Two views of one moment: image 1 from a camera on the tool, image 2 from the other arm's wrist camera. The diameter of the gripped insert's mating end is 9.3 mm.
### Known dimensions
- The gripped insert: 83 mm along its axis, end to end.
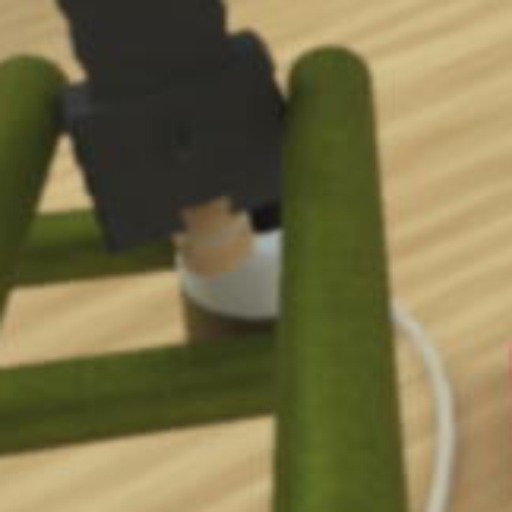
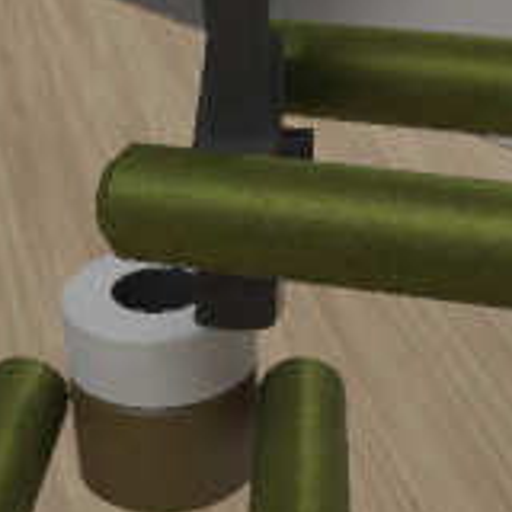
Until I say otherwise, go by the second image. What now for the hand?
Swing the gripped insert's tail end 10° farther from the camera, pivoting on its tip. Shift the gripped insert 8.7 mm left and 7.9 mm farther from the camera. Then slide it straight in.
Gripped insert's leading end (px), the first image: (217, 251)
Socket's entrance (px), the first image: (256, 211)
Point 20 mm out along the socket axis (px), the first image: (248, 76)
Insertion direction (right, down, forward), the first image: [0.03, 0.90, 0.44]
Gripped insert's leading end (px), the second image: (240, 305)
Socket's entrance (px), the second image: (158, 289)
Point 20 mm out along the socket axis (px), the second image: (147, 120)
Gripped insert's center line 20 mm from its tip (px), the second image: (239, 146)
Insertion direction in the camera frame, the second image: [0.00, 0.87, 0.49]
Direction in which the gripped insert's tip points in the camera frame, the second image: [-0.03, 0.77, 0.64]
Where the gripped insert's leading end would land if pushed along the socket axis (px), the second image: (241, 321)
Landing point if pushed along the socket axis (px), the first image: (218, 264)
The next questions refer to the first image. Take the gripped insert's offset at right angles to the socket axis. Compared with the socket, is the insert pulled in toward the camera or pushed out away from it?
Pulled in
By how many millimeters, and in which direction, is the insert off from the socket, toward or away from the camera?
10.5 mm toward the camera
